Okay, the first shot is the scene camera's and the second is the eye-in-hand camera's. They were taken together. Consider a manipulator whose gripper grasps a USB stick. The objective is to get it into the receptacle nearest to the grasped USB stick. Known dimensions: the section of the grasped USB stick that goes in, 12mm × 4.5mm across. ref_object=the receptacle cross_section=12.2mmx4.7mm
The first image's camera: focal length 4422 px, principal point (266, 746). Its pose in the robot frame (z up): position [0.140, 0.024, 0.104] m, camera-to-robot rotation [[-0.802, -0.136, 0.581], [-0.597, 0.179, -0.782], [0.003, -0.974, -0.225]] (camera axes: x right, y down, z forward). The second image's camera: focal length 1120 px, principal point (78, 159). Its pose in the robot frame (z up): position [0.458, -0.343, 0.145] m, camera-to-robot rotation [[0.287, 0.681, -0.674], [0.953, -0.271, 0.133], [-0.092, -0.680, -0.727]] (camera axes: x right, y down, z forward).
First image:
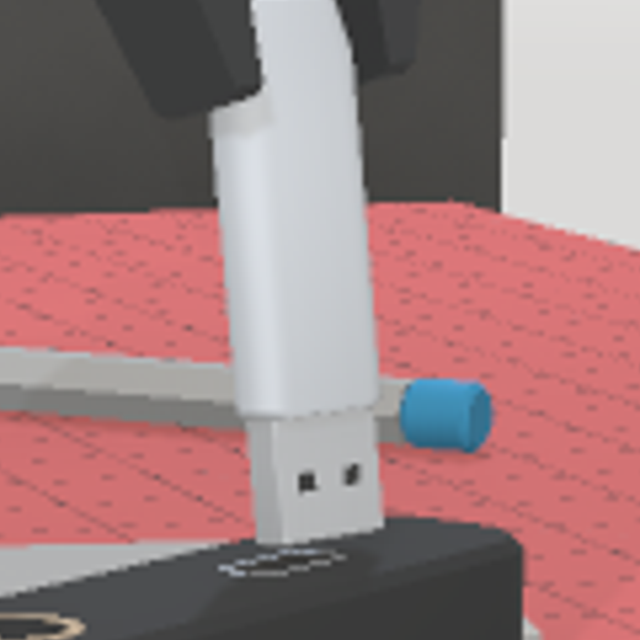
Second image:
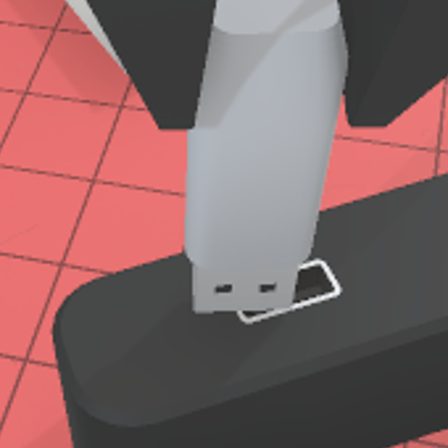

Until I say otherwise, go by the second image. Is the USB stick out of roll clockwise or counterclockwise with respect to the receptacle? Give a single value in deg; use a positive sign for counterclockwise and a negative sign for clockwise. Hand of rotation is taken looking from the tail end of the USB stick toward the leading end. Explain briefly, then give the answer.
Across its leading end, its midline runs from (193, 297) to (289, 294)
Matched to the receptacle, that would run from (196, 309) to (285, 282)
So it's rolled about 17° clockwise
Answer: -17
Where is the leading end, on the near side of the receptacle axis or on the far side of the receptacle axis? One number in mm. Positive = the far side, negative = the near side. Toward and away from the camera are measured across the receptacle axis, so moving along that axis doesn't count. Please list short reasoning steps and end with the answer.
The second image: leading end at (241, 296), receptacle at (283, 290)
The first image: leading end at (320, 537), receptacle at (283, 562)
Let g be the gap along the axis, d the offset away from the second image's camera, and s the offset to the right in the second image
s ≈ -5.3 mm
In the second image it looks -1.1 mm out along the axis: 0.59 g + 0.8 d + 0.02 s = -1.1
In the first image it looks 2.4 mm out along the axis: 0.98 g - 0.16 d - 0.09 s = 2.4
Solving: g = 1.6 mm, d = -2.4 mm
Answer: -2.4
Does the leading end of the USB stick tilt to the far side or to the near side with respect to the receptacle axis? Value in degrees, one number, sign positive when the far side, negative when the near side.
+6
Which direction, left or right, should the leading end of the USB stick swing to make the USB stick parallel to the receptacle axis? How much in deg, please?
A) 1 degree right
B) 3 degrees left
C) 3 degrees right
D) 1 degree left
C
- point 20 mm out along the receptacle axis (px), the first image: (284, 350)
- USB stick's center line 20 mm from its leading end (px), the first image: (302, 326)
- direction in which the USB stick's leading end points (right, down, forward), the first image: [0.09, 0.98, 0.16]
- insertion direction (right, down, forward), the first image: [0.00, 0.97, 0.22]
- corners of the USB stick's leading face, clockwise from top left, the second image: (192, 281), (287, 279), (291, 310), (194, 313)
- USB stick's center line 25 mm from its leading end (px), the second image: (254, 178)
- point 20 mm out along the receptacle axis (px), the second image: (291, 186)
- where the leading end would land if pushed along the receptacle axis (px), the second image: (241, 303)
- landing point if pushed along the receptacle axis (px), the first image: (320, 554)
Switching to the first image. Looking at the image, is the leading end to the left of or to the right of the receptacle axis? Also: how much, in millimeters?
3.5 mm right
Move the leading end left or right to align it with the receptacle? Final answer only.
left
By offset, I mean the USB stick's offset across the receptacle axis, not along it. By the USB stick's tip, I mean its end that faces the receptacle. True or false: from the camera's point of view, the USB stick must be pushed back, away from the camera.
False
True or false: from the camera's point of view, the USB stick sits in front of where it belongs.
False
